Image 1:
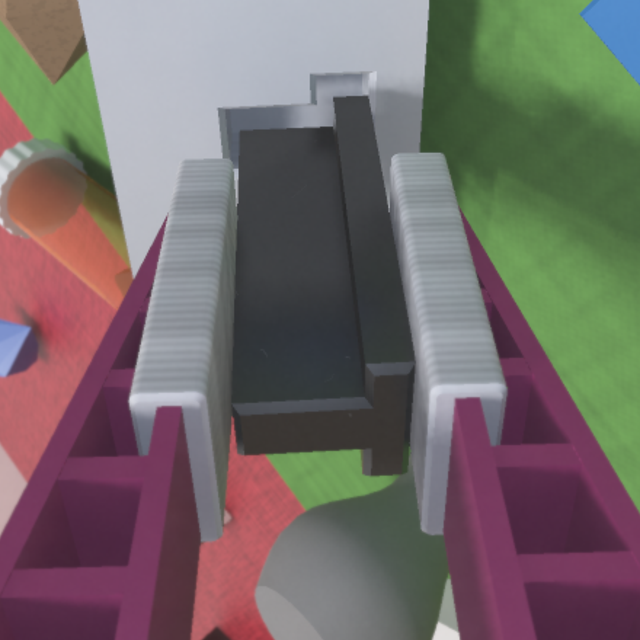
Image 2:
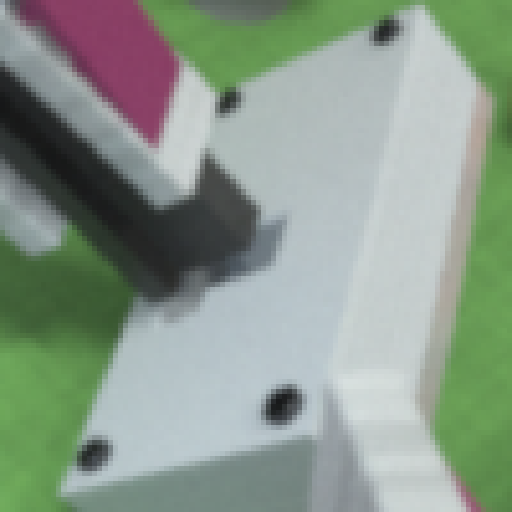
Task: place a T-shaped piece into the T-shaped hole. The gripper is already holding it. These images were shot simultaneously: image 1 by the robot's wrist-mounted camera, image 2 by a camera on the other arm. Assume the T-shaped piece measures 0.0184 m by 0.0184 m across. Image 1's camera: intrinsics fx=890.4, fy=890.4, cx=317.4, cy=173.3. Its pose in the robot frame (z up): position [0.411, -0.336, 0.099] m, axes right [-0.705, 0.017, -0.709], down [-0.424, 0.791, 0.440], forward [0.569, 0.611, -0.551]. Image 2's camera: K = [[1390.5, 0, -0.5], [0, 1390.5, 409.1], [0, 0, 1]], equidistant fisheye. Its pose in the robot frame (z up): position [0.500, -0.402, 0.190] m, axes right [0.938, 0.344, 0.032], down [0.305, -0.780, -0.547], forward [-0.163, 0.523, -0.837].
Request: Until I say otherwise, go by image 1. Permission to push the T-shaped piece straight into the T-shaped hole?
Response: Yes. It's lined up and straight, so push it straight in.
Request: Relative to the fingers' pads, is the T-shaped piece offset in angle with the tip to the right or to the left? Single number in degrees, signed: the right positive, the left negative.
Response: -2
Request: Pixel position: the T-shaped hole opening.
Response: (298,140)
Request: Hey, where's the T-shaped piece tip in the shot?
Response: (304,147)
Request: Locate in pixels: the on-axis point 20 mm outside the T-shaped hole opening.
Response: (303,229)
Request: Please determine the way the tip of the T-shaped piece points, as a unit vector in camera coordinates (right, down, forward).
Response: [-0.05, -0.61, 0.79]
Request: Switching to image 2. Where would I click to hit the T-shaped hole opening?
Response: (224,256)
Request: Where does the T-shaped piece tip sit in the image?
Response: (213,250)
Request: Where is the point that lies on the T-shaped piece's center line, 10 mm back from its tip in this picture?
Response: (173,207)
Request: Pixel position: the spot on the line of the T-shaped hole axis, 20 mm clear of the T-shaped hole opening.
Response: (143,170)
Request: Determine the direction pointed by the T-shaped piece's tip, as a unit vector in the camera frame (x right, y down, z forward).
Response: [0.68, 0.59, 0.44]
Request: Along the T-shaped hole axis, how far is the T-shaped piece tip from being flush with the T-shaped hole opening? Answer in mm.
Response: 1.9 mm
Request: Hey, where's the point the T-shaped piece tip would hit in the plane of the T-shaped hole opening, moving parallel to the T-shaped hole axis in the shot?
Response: (220,258)
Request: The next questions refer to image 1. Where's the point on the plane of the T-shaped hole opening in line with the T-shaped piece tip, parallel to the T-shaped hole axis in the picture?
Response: (303,140)
